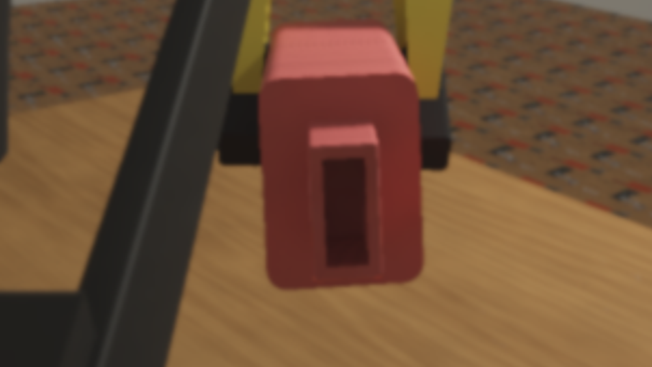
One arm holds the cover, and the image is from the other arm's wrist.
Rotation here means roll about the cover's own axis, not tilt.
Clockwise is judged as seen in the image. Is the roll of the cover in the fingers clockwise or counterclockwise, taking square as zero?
Counterclockwise
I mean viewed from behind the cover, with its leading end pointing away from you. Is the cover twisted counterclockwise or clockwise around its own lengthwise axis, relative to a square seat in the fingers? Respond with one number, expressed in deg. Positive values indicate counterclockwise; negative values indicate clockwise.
-5
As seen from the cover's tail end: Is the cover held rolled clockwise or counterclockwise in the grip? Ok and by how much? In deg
Clockwise, 5°
